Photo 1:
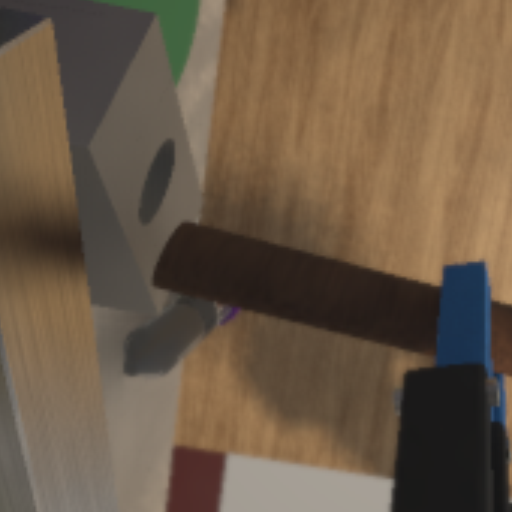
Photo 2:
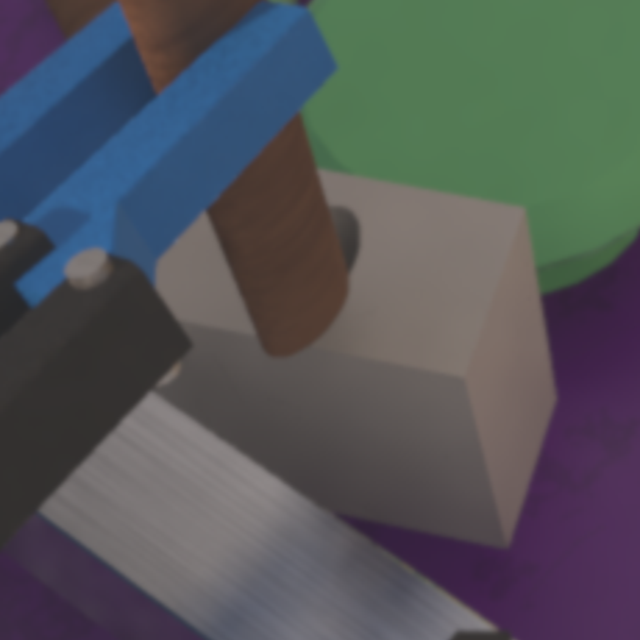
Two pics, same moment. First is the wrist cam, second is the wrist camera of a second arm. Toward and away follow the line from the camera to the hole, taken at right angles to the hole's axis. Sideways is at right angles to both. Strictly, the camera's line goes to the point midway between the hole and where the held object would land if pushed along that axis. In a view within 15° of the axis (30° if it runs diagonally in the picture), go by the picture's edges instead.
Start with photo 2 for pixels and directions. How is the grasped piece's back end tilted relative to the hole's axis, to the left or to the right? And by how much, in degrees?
Right, 1 degree
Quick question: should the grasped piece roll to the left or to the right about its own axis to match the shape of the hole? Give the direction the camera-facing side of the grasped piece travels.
Right
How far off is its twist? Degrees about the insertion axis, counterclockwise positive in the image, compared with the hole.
-17
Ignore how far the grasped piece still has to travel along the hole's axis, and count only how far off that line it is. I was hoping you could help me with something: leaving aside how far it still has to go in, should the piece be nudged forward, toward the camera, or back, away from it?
back
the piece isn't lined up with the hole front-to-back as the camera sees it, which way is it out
forward, toward the camera
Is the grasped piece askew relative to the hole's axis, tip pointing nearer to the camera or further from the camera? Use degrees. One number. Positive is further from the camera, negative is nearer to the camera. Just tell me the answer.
5
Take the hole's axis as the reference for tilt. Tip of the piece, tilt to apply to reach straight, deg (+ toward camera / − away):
5°
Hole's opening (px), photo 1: (158, 181)
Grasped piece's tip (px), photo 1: (171, 253)
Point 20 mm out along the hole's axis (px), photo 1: (249, 197)
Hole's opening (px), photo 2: (318, 257)
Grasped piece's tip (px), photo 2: (305, 310)
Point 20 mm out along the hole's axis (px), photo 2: (293, 184)
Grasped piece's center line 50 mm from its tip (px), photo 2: (241, 127)
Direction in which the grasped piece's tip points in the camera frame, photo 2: [-0.05, 0.45, 0.89]
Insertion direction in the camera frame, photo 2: [0.00, 0.51, 0.86]
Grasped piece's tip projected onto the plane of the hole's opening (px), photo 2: (314, 333)
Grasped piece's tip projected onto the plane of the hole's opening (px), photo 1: (139, 247)
